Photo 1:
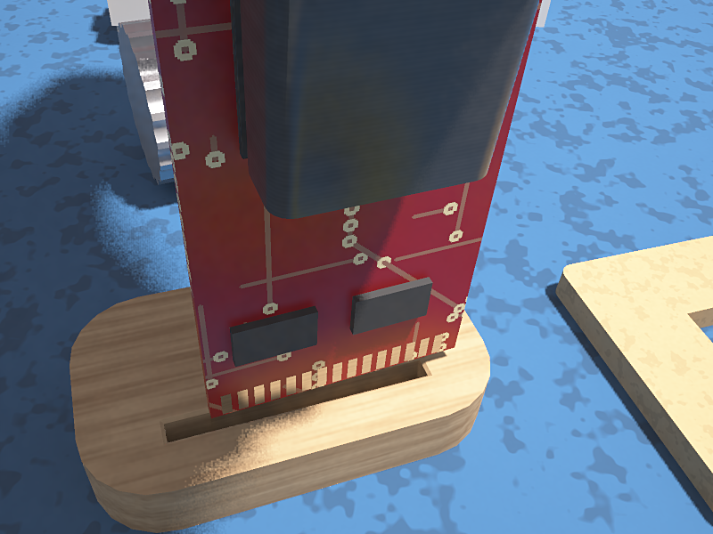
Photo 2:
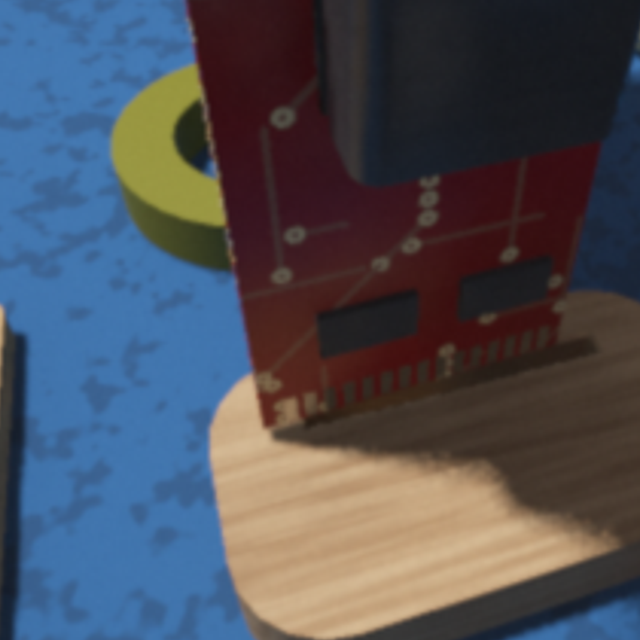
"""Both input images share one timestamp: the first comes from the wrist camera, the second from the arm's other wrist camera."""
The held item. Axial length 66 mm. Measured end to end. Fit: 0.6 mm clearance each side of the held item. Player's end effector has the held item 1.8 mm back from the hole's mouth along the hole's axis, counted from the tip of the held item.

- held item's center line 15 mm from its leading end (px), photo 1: [343, 296]
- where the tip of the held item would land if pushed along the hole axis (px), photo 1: [337, 385]
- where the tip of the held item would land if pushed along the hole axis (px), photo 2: [415, 390]

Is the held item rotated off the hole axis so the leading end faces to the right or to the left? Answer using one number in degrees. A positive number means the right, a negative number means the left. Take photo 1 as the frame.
0
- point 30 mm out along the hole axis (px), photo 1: [304, 216]
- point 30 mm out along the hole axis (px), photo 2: [477, 164]
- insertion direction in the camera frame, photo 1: [-0.06, 0.72, 0.69]
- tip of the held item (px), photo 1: [337, 377]

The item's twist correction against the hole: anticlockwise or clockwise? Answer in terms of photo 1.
The twist correction is clockwise.

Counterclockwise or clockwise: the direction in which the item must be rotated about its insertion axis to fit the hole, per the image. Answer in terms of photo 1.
clockwise
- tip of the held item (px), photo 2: [415, 379]
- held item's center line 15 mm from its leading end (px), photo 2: [419, 284]

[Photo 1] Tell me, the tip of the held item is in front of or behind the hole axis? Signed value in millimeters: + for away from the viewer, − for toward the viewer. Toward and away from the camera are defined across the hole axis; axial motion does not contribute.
2

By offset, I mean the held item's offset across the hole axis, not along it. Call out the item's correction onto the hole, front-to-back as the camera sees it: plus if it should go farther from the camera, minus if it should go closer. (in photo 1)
-2 mm
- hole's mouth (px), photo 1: [301, 396]
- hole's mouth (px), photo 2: [456, 376]

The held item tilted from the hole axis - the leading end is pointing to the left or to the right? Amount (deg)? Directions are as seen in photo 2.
0°

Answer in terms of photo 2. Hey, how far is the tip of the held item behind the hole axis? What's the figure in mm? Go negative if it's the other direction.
-2
